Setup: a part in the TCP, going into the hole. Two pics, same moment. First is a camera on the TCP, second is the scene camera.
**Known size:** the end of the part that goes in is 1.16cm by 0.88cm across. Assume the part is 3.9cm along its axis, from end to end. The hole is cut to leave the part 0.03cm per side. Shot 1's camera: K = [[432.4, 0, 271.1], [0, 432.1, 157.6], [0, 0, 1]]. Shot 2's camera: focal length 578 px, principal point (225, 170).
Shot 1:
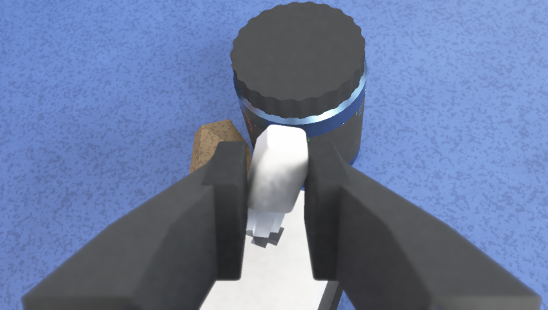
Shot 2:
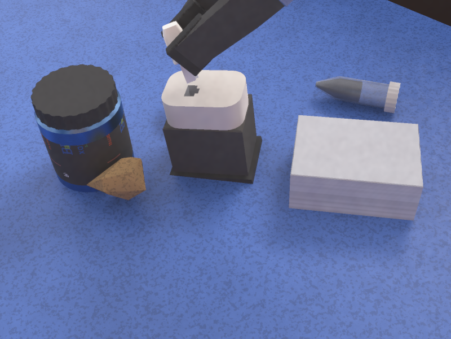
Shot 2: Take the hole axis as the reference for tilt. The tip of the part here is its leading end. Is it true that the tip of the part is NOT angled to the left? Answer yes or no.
yes
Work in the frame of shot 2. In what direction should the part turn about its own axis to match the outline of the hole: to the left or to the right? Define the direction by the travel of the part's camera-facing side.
Left
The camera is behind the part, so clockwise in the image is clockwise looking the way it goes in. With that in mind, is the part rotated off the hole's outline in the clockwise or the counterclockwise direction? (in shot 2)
It's rotated off in the counterclockwise direction.
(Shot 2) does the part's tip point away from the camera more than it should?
no
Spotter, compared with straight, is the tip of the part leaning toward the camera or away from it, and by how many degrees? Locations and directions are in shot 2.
Toward the camera, 17°
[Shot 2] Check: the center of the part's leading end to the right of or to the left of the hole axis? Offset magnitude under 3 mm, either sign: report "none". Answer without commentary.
none
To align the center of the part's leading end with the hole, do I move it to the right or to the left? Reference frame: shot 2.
Left
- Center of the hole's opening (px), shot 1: (264, 231)
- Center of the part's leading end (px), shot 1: (260, 223)
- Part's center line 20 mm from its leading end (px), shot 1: (272, 184)
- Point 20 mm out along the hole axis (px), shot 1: (257, 203)
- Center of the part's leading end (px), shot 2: (190, 79)
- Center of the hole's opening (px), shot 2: (190, 90)
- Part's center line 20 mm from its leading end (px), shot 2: (180, 52)
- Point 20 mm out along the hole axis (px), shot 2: (185, 66)
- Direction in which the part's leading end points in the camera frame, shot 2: [0.32, 0.82, 0.47]
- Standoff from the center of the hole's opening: 10 mm
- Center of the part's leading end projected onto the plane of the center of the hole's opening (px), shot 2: (193, 90)
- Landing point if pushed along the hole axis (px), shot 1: (263, 235)
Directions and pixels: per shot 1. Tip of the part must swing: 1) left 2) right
2
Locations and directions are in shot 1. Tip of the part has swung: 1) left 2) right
1
